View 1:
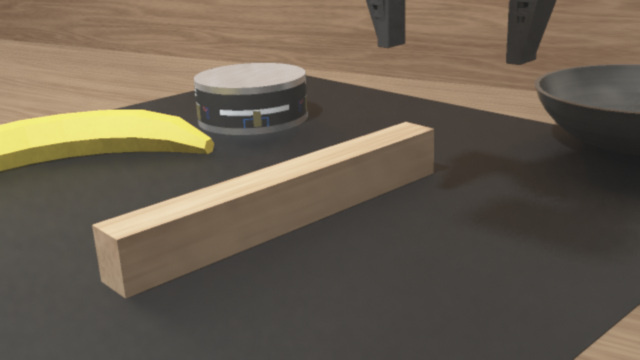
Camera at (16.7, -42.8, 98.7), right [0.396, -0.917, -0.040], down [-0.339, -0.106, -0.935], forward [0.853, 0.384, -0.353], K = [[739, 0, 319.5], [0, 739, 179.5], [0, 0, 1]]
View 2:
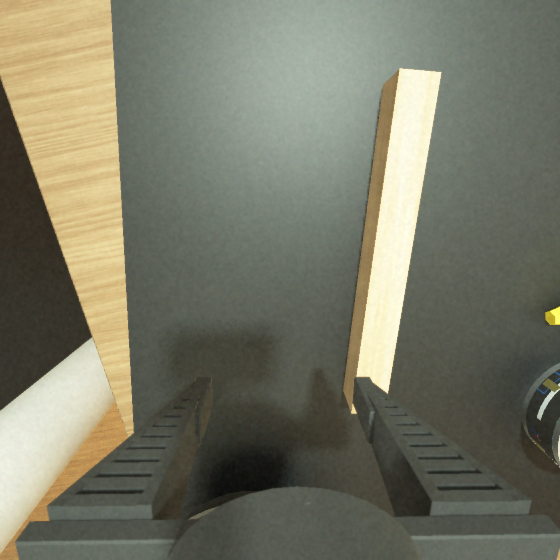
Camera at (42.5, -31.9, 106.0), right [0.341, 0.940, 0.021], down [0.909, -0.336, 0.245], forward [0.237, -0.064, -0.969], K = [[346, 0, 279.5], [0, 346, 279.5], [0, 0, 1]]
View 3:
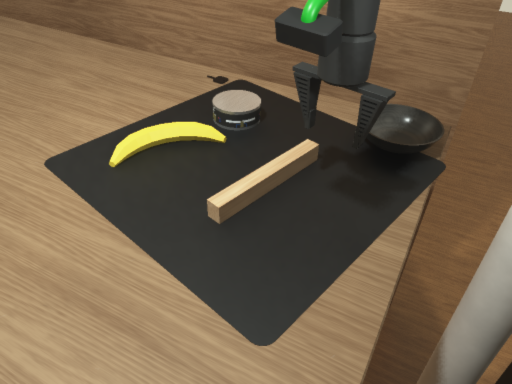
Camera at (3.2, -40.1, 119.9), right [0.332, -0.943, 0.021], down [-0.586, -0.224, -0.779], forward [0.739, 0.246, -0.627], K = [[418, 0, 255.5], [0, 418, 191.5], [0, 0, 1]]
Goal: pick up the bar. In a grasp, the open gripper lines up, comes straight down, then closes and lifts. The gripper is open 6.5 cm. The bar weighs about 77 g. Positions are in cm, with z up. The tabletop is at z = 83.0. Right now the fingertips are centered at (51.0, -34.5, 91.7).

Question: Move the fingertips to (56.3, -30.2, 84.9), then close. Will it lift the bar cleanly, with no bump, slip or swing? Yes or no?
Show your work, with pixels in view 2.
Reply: Open fingertips: (319, 380) and (414, 379)
Their height above the table: 1.9 cm
Way in: clear.
The fingers overlap it by 0.9 cm from their tips.
Width at the pads: 2.2 cm
Once gripped, the pads press on it head-on.
Weight: about 77 g
Center of mass: (383, 258), 8.3 cm horizontally from the middle of where it's gripped
The pads can hold that.
Answer: Yes

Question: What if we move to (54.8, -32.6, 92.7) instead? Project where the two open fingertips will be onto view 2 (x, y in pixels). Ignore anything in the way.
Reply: (280, 458) and (421, 457)

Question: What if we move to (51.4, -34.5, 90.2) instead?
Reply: (221, 381) and (349, 381)
